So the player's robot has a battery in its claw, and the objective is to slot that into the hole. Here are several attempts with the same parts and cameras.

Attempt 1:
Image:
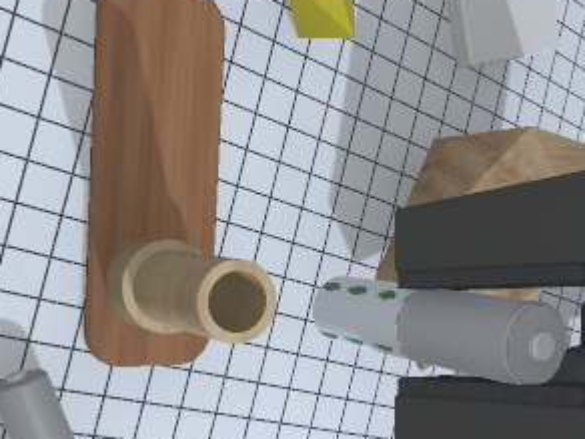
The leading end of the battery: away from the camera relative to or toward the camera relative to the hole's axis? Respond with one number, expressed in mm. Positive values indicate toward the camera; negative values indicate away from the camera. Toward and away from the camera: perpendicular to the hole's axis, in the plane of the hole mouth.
-3.7
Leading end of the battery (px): (340,308)

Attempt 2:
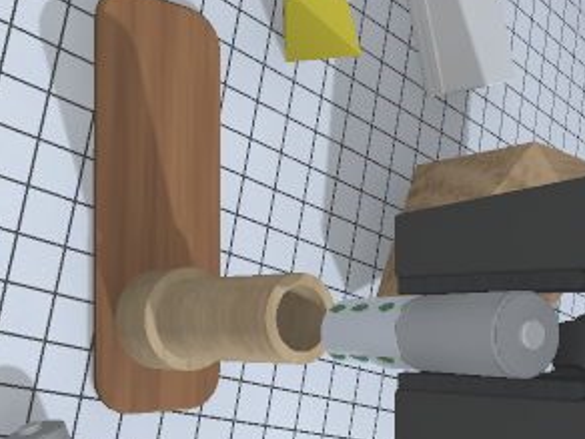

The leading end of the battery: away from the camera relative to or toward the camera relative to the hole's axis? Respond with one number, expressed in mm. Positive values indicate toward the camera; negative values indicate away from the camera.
-0.9
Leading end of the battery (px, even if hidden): (349,332)

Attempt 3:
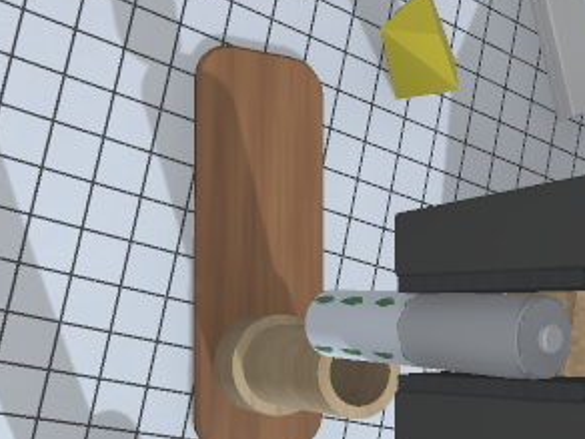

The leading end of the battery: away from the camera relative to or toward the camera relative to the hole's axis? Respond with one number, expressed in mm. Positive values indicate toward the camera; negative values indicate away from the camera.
6.2
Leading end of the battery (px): (332,323)

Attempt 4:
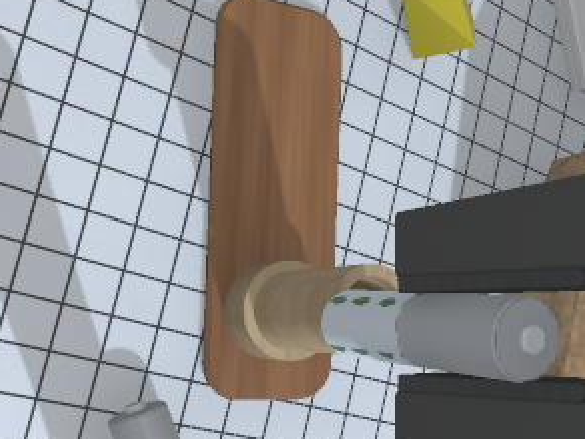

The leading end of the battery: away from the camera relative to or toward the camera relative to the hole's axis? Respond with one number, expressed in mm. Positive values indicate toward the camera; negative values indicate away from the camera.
4.8
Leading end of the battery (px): (349,322)

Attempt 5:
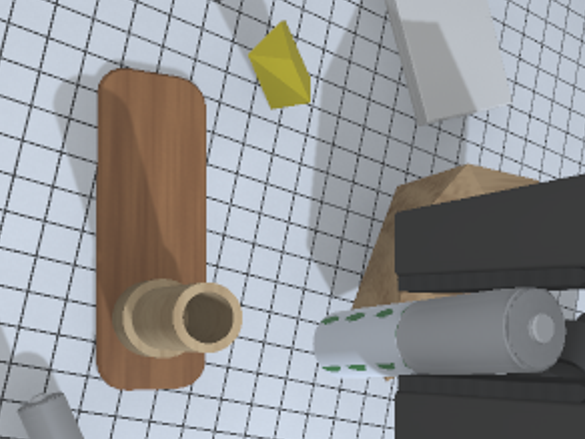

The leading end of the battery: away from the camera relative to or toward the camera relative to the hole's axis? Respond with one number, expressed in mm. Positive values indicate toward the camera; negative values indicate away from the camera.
0.8
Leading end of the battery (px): (341,344)
